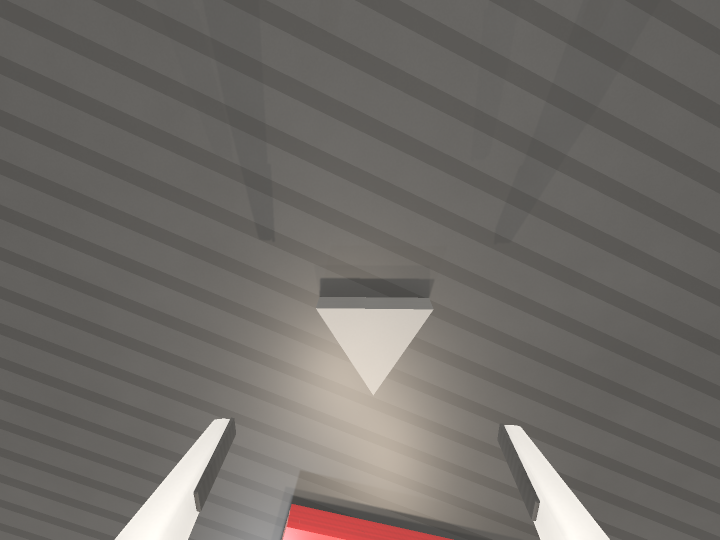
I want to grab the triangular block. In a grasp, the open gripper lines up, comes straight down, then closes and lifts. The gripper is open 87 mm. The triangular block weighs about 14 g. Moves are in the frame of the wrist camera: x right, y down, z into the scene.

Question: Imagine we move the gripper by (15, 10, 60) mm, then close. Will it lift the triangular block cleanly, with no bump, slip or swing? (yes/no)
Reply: no

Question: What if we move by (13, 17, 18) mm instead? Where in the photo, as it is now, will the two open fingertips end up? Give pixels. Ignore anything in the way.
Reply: (285, 451) and (515, 457)

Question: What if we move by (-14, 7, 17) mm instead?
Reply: (214, 424) and (444, 429)
